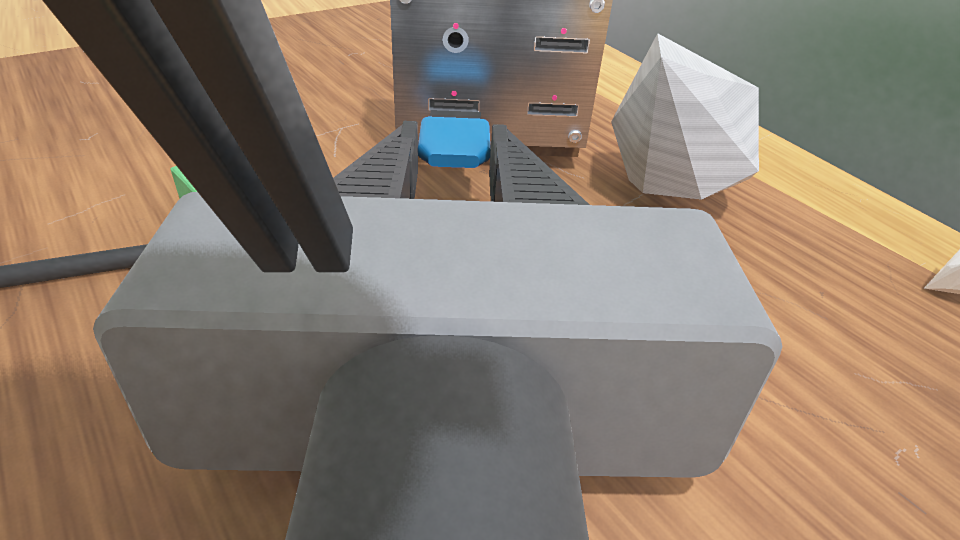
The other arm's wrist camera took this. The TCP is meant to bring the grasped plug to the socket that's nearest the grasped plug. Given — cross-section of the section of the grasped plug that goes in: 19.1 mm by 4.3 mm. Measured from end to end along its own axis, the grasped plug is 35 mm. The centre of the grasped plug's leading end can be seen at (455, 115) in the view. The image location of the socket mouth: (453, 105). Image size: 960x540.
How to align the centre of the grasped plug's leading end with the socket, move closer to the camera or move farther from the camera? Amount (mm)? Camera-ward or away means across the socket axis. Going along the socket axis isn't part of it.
Farther, 0.1 mm
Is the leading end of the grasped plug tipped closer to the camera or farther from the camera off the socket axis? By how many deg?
Farther, 1 degree
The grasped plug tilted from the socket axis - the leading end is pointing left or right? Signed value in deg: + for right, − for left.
0
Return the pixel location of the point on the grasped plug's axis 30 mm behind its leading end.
(454, 153)
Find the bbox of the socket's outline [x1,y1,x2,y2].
[429, 99, 478, 112]
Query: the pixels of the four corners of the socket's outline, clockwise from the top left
(429, 99), (478, 101), (478, 112), (429, 110)
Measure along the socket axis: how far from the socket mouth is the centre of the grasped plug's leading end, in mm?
9.4 mm
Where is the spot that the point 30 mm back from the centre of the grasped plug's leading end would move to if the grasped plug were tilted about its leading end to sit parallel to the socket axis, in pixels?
(454, 154)
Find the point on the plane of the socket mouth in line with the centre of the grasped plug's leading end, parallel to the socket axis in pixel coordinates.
(456, 105)
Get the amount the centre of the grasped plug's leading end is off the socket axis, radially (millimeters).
0.8 mm
